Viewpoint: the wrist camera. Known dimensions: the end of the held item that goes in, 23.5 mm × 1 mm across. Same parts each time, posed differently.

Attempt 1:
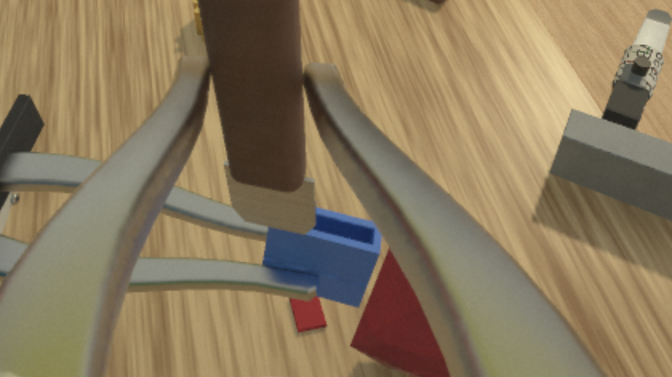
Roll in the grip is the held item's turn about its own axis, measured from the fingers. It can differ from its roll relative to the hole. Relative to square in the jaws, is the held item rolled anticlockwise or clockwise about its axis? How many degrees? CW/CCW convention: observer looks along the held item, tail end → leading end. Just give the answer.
12.7° clockwise

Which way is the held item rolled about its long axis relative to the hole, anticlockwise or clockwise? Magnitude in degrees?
1.1° clockwise

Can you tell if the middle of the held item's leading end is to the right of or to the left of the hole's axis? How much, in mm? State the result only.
13.8 mm left

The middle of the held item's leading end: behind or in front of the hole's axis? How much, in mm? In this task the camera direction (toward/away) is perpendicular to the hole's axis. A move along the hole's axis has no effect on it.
7.3 mm in front

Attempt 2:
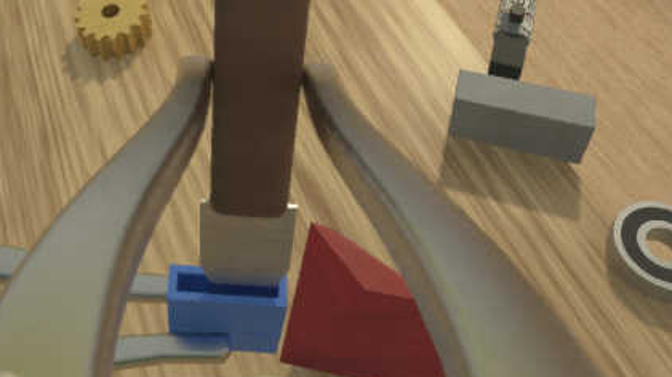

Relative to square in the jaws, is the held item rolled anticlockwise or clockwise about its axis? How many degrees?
0.1° clockwise

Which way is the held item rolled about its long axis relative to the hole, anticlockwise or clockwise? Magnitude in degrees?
0.0°

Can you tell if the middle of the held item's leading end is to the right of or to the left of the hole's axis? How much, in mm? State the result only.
4.2 mm right

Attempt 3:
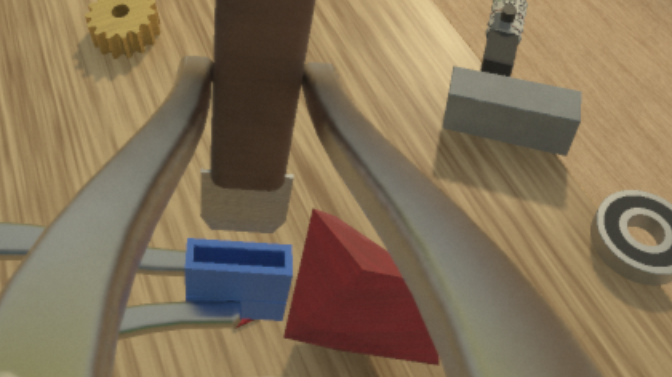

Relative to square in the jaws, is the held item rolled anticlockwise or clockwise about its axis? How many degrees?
0.0°

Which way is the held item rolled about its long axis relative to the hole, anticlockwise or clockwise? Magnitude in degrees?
0.0°

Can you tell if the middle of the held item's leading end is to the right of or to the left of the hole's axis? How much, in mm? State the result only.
0.0 mm

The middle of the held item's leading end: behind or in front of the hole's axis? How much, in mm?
0.0 mm

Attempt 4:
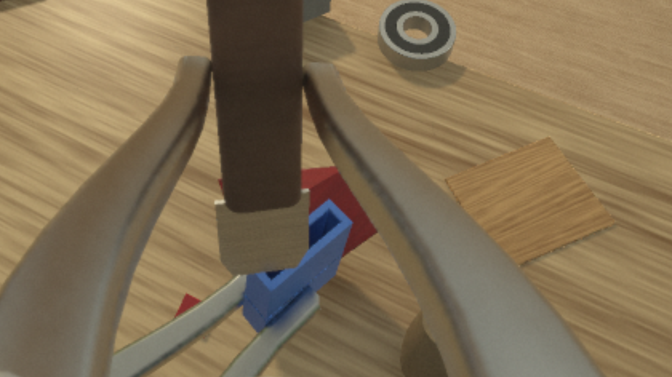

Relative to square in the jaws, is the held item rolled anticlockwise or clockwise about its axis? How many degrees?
9.7° anticlockwise

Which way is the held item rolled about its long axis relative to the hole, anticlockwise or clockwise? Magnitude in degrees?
32.3° clockwise

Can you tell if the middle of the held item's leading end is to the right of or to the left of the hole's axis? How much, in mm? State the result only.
8.3 mm left

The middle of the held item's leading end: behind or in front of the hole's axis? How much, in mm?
12.1 mm in front

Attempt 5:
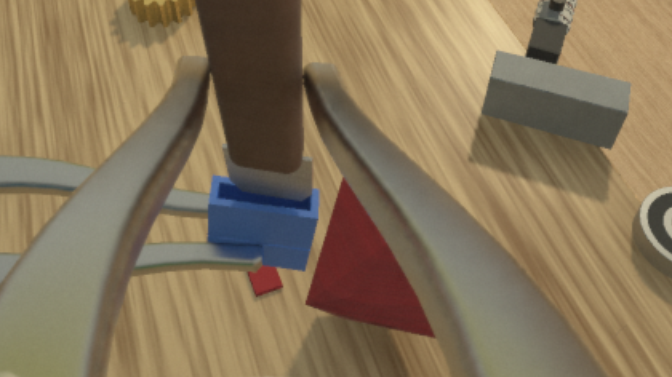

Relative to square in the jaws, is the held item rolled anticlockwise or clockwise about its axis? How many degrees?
8.5° clockwise

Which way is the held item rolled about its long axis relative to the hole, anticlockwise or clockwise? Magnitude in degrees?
4.4° clockwise

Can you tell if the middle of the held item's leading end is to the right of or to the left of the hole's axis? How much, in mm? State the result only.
2.1 mm right

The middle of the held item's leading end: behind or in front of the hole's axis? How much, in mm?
0.1 mm in front

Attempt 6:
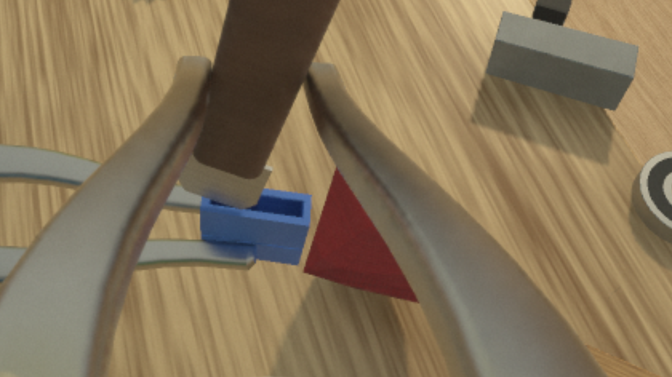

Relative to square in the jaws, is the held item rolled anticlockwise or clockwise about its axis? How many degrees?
13.2° clockwise

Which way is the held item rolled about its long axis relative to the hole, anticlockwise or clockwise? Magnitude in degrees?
8.3° clockwise

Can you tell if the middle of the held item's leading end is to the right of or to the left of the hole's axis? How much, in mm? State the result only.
12.5 mm left

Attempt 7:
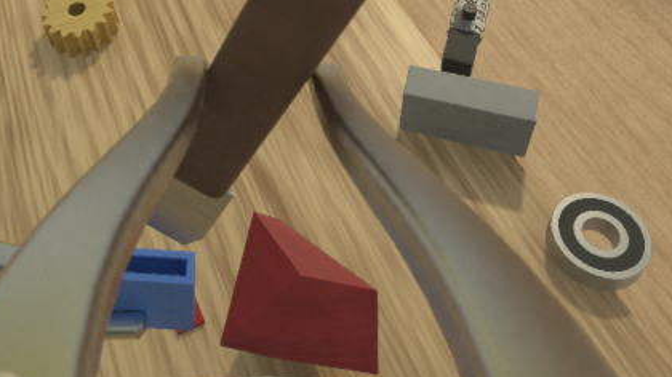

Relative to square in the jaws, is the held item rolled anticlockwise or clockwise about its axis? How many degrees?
18.0° clockwise

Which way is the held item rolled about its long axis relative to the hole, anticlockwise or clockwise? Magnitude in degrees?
18.4° clockwise

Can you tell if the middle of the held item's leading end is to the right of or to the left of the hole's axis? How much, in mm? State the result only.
6.1 mm right

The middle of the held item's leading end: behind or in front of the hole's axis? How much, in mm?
4.2 mm behind

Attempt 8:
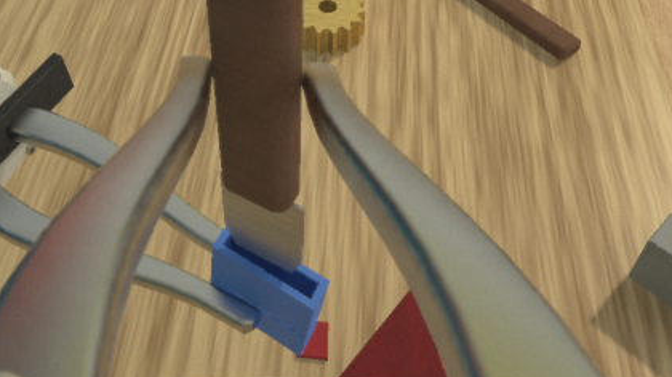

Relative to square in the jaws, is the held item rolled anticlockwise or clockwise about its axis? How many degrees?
29.1° clockwise

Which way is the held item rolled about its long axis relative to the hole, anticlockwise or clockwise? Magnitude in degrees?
0.7° anticlockwise

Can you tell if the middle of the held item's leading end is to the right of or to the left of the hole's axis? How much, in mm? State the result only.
2.0 mm left

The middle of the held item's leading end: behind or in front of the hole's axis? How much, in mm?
0.6 mm behind
